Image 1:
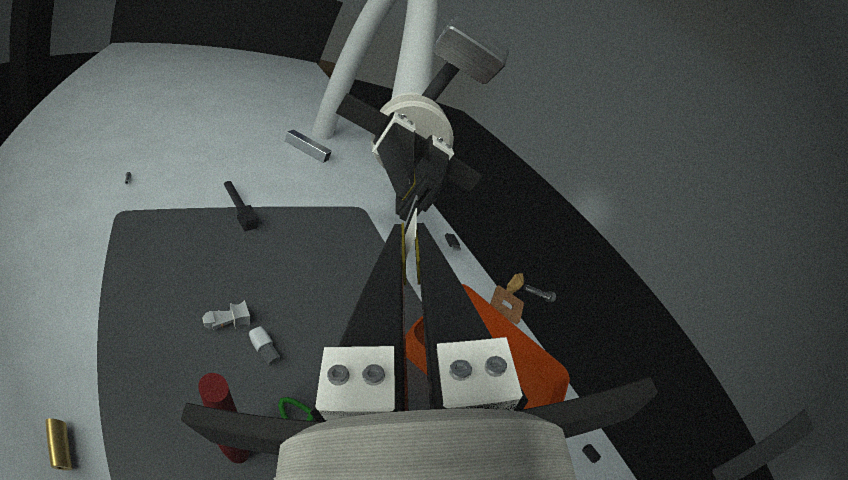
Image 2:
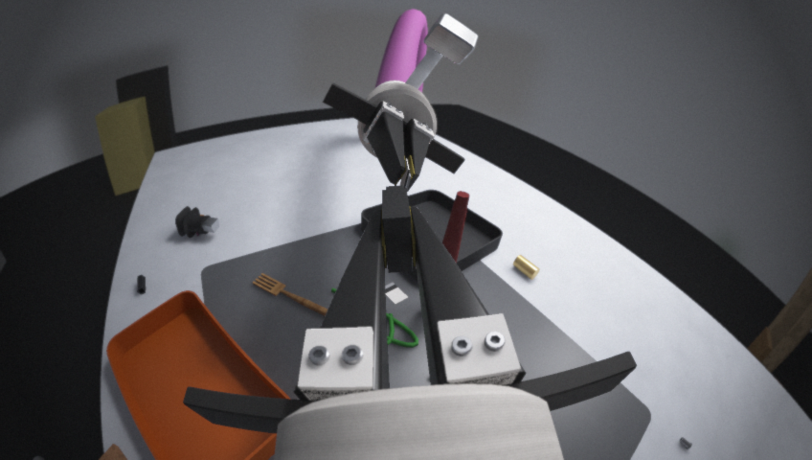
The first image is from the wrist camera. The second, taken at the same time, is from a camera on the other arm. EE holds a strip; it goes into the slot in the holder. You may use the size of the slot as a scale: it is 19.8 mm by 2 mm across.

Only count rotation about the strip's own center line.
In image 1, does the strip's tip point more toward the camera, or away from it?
Away
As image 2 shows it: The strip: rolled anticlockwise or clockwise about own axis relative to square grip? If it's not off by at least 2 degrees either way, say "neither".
Anticlockwise
